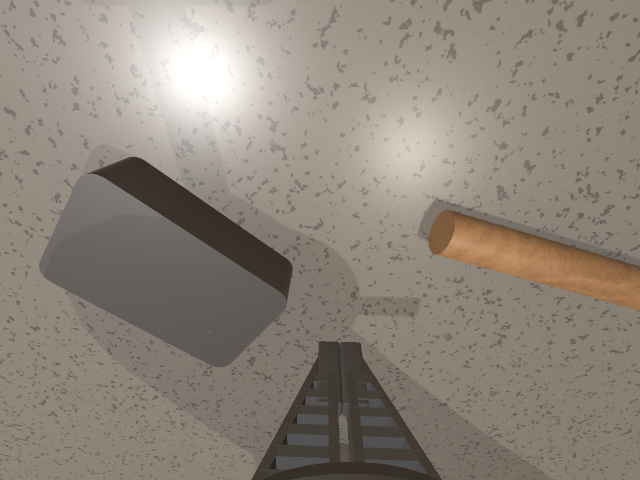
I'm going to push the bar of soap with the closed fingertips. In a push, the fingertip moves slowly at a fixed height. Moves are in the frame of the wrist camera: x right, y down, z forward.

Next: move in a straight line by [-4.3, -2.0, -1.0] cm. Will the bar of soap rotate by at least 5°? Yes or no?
No

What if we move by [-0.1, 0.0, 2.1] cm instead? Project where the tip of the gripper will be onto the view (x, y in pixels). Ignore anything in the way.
[333, 332]

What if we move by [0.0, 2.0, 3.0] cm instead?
[335, 364]

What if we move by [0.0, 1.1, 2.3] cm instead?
[336, 352]

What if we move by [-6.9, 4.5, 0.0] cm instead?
[187, 447]
